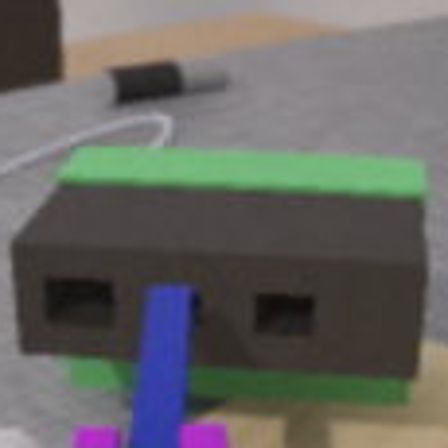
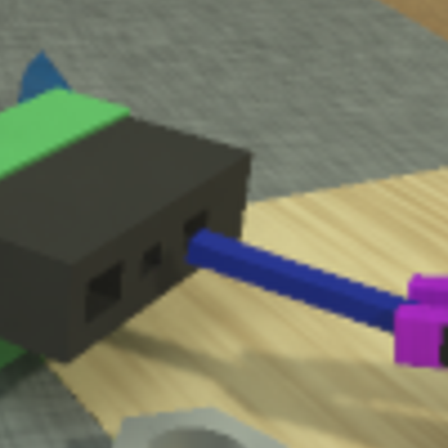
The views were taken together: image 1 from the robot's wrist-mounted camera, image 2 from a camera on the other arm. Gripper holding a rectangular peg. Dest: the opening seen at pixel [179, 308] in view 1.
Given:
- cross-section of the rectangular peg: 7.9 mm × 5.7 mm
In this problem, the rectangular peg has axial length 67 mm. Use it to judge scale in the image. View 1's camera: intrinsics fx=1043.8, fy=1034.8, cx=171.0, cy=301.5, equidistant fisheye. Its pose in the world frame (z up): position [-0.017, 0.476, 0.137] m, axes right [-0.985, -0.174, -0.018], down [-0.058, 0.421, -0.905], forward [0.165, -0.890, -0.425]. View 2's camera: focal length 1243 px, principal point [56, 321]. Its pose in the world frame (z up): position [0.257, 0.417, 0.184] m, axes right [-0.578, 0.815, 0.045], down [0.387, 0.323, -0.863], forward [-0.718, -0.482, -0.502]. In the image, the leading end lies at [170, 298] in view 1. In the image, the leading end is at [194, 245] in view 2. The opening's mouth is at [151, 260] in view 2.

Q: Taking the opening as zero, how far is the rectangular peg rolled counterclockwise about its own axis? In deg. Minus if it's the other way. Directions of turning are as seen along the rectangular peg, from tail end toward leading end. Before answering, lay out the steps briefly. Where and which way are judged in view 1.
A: Across its leading end, its midline runs from [150, 298] to [191, 298]
Matched to the opening, that would run from [150, 298] to [191, 298]
So it's rolled about 0°
Answer: 0
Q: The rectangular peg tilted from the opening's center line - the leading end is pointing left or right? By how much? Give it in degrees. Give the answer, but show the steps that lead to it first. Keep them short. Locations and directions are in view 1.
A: Leading end at [170, 298]
30 mm back along its center line: [162, 383]
If it were straight, that would be at [139, 371]
The difference has a component of 25.3 px right
At about 5.9 px/mm, that's 25.3 / 5.9 = 4.3 mm
Its tail end leans asin(4.3 / 30) = 8° that way, so its leading end points left
Answer: Left, 8 degrees
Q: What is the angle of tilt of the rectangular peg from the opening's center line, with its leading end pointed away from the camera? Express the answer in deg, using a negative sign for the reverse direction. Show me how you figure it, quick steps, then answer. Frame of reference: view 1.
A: If it were straight, the rectangular peg would be seen about 27° from end-on
It's seen about 29° from end-on
Its tail end leans 29 - 27 = 2° farther from the camera, so its leading end points closer to the camera
Answer: -2
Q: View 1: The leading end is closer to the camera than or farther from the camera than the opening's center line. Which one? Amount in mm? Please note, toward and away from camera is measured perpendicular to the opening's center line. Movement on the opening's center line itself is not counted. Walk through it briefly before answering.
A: View 1: leading end at [170, 298], opening at [179, 308]
View 2: leading end at [194, 245], opening at [151, 260]
Let g be the gap along the axis, d the offset away from view 1's camera, and s the offset to the right in view 1
s ≈ -2.5 mm
In view 1 it looks -1.3 mm out along the axis: 0.46 g + 0.89 d + 0.01 s = -1.3
In view 2 it looks 8.4 mm out along the axis: 0.9 g + 0.07 d + 0.43 s = 8.4
Solving: g = 11.1 mm, d = -7.2 mm
Answer: Closer, 7.2 mm
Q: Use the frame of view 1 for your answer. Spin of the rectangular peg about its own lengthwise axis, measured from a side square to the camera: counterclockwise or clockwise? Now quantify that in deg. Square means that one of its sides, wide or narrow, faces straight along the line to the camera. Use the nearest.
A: Counterclockwise, 6 degrees
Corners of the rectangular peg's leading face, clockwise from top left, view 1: [150, 285], [190, 285], [191, 310], [151, 310]
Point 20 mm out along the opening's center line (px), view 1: [162, 353]
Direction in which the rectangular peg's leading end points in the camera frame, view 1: [0.05, -0.49, 0.87]
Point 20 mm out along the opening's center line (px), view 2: [223, 285]
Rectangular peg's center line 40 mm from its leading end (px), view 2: [354, 300]
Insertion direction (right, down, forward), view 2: [-0.81, -0.32, 0.48]
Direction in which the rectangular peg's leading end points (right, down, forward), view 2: [-0.87, -0.34, 0.35]
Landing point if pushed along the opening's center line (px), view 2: [154, 232]
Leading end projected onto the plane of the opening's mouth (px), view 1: [180, 275]
